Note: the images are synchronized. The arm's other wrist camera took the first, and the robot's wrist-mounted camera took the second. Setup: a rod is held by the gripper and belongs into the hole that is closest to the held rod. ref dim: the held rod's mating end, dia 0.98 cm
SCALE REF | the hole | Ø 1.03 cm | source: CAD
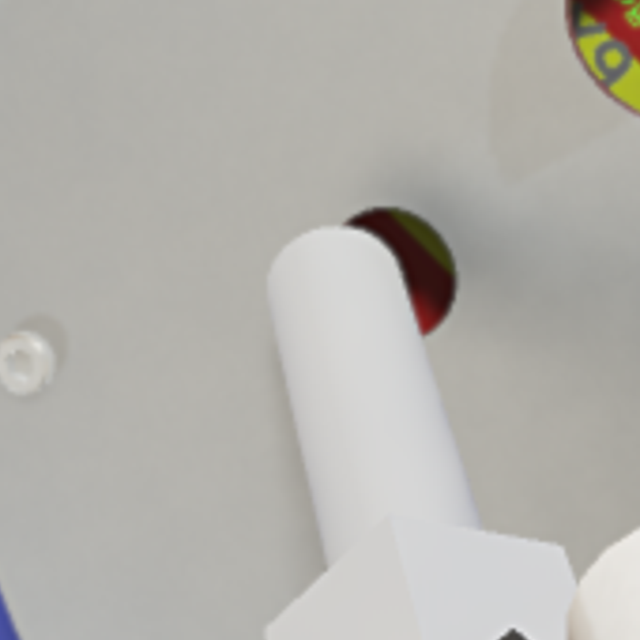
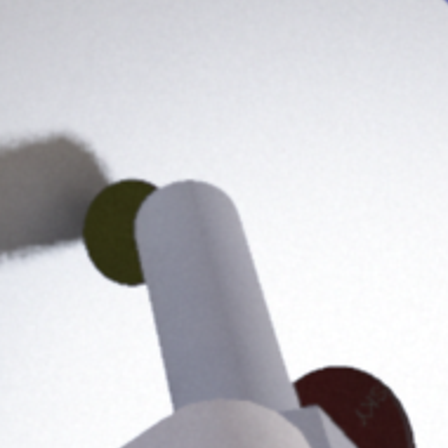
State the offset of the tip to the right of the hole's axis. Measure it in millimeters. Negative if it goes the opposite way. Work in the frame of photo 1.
-1.1
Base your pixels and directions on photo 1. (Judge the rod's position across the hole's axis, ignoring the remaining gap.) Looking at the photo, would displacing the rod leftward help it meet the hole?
No
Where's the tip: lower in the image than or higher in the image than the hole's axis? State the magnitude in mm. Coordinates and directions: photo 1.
1.1 mm higher
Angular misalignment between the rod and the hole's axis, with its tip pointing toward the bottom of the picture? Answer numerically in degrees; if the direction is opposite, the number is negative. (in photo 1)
-16
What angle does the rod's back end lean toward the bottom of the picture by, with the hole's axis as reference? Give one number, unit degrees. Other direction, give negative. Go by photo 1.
16
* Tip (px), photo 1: (333, 287)
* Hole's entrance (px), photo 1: (390, 274)
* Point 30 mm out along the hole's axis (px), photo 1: (255, 367)
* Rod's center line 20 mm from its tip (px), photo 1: (375, 439)
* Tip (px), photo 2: (188, 227)
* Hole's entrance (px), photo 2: (132, 232)
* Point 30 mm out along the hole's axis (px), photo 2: (277, 255)
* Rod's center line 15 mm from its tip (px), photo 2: (210, 314)
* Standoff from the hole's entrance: 10.4 mm
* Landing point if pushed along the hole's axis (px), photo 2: (142, 220)
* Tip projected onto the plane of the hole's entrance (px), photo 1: (377, 259)
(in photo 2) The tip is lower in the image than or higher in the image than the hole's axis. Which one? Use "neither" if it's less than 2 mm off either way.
neither
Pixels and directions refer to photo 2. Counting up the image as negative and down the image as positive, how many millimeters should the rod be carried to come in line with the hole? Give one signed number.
+1.2 mm
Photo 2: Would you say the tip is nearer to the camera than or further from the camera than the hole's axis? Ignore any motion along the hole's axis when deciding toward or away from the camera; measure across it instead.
Further
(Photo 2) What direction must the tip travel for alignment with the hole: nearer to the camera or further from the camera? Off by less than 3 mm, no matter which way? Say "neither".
neither
